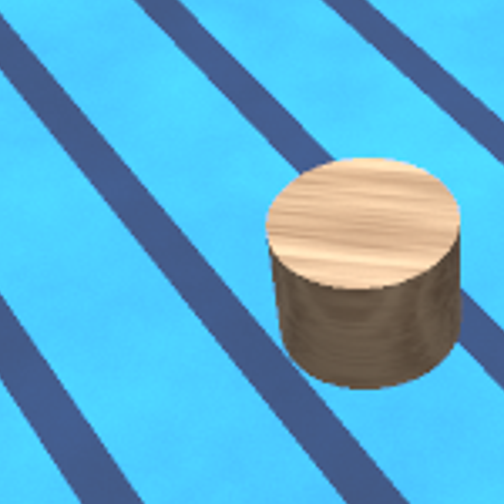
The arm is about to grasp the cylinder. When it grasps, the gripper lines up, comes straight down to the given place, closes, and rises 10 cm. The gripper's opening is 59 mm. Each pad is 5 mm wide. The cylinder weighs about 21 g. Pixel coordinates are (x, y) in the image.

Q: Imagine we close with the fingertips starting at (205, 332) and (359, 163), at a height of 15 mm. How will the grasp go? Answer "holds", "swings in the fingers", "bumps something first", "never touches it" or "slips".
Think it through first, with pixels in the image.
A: Way in: clear.
The fingers overlap it by 15 mm from their tips.
They meet a corner or a slope.
That's too steep for friction to hold.
Answer: slips
